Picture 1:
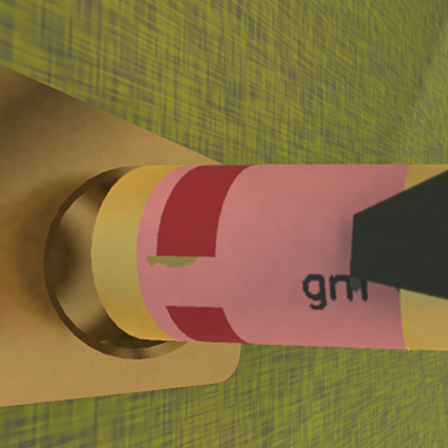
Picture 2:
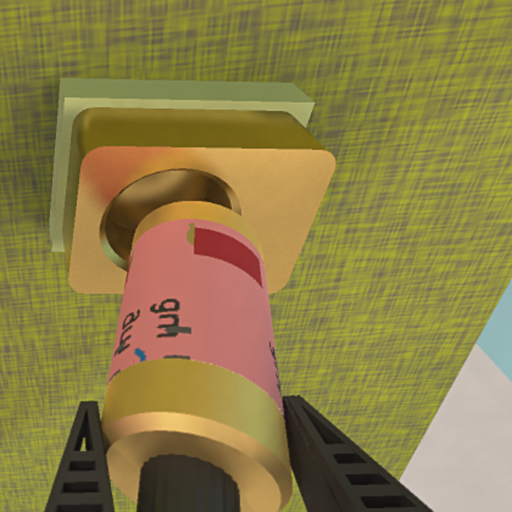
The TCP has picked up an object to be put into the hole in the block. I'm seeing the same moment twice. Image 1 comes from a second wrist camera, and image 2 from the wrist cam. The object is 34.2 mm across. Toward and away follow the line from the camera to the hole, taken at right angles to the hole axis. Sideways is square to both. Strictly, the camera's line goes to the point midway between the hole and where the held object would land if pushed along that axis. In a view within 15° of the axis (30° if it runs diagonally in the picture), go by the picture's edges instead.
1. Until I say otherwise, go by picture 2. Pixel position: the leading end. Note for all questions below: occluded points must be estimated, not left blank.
(195, 245)
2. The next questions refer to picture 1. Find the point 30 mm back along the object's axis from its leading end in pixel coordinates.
(297, 254)
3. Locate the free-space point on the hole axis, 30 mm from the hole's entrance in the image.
(261, 260)
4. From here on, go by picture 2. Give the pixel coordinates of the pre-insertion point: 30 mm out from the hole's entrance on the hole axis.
(202, 306)
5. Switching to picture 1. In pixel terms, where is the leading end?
(152, 252)
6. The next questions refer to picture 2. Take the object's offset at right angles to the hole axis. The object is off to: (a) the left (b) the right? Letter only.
b
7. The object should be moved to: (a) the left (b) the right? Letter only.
a
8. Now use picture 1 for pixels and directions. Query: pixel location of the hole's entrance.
(153, 262)
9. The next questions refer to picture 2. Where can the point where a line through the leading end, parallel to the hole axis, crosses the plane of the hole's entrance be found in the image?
(188, 230)
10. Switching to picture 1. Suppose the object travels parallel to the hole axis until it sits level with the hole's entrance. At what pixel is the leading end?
(129, 253)
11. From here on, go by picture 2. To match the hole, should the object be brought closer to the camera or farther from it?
Closer
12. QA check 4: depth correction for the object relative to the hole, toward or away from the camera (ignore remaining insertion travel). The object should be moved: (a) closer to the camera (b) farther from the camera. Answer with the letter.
a
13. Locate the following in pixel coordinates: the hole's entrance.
(169, 227)
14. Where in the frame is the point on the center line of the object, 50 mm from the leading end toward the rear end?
(190, 405)
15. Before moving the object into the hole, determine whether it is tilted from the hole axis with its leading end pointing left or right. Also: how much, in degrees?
Right, 16°
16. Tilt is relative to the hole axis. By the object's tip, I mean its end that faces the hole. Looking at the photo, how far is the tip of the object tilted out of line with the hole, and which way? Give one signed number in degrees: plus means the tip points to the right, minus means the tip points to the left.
16°
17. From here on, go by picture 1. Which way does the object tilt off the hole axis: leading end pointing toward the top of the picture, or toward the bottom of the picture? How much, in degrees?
Up, 2°
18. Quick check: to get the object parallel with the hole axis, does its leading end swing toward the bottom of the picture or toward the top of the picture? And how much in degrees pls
Down, 2°
